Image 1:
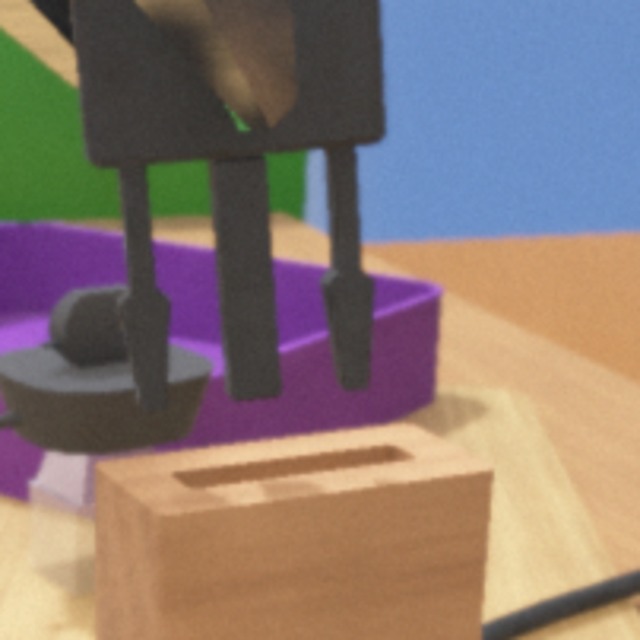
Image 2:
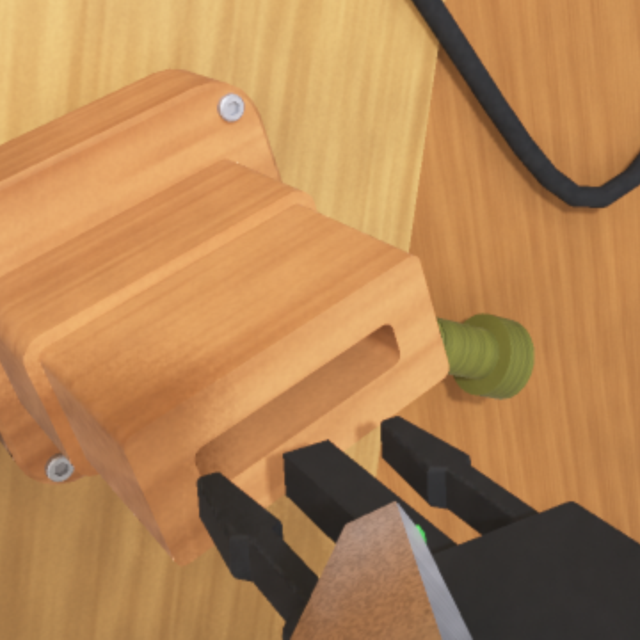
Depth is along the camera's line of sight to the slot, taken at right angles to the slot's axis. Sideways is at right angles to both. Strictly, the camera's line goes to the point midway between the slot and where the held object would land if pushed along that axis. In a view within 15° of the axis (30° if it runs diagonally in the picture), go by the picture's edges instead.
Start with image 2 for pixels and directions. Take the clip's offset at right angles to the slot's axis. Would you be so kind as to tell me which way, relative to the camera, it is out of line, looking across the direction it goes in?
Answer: Toward the camera
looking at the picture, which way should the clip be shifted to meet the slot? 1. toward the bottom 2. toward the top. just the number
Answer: 2
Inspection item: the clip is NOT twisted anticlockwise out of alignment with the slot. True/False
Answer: True
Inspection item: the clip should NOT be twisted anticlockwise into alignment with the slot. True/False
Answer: False
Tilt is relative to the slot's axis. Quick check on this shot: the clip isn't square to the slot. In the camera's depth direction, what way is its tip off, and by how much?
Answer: Away from the camera, 6.2°
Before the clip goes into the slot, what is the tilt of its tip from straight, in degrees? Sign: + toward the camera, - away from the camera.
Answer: -6.2°
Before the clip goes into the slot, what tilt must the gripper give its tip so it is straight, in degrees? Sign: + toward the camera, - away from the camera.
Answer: +6.2°
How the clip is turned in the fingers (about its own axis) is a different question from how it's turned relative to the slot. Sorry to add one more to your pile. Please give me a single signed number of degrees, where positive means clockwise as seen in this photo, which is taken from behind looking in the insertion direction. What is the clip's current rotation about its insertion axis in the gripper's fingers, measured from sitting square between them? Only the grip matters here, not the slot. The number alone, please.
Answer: 31.9
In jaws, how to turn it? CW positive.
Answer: -31.9°
